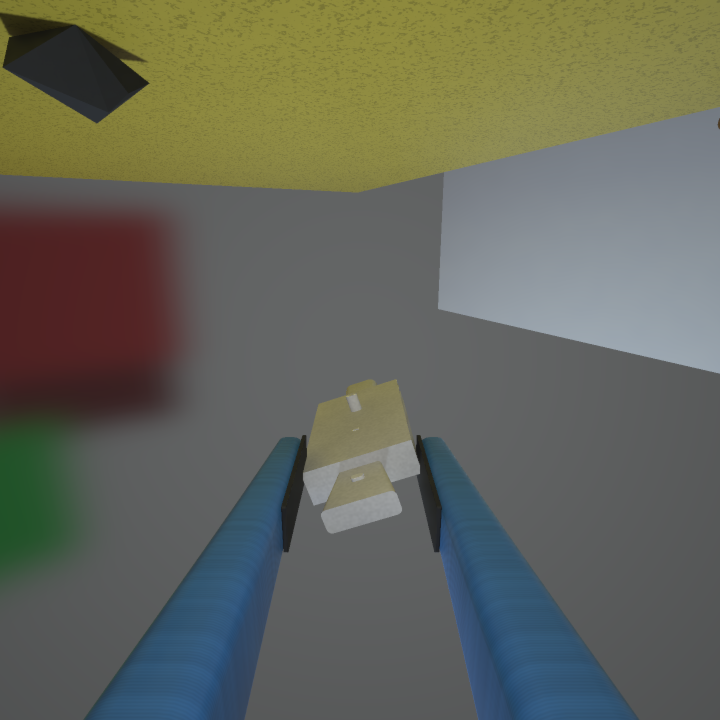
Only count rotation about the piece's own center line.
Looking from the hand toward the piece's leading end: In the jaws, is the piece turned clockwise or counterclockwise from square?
counterclockwise
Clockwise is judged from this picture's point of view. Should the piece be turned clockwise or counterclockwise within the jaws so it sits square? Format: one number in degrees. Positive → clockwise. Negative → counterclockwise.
+18.7
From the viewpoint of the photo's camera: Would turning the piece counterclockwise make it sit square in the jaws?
no
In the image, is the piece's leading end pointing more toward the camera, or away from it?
away
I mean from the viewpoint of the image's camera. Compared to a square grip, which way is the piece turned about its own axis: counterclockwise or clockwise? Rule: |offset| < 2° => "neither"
counterclockwise
